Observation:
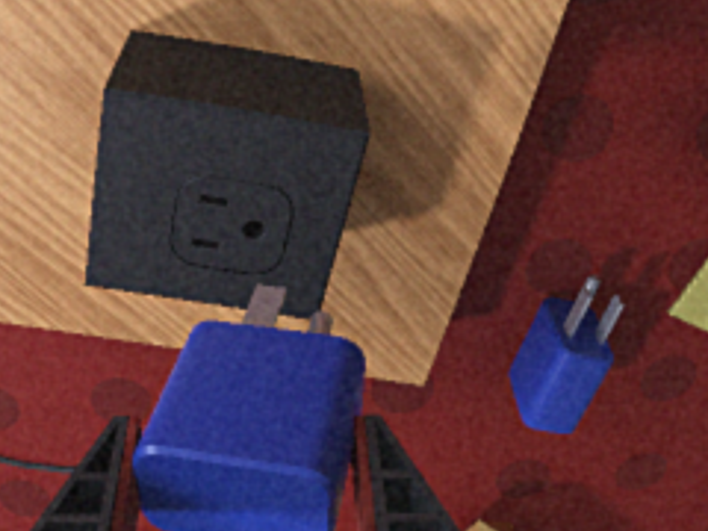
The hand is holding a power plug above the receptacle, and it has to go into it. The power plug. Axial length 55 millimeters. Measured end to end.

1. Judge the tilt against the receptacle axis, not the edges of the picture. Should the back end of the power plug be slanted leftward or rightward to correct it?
It should be slanted rightward.
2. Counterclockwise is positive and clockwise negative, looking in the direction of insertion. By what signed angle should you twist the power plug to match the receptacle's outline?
-11.4°
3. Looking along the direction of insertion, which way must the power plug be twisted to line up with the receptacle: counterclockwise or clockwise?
clockwise
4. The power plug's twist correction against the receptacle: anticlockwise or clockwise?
The twist correction is clockwise.
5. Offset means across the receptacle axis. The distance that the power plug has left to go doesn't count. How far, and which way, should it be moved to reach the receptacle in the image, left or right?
15.5 mm left
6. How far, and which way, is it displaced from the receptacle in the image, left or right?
15.5 mm right
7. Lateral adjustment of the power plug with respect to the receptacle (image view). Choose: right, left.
Left
